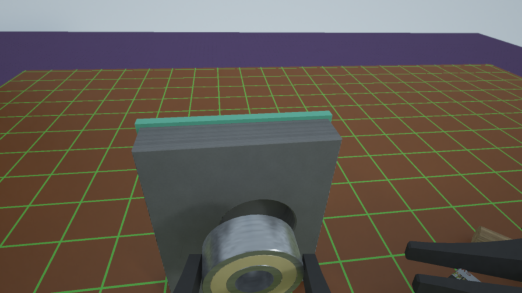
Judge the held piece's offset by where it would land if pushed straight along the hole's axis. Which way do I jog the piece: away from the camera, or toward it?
away
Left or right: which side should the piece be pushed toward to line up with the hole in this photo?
right
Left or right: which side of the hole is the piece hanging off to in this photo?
left
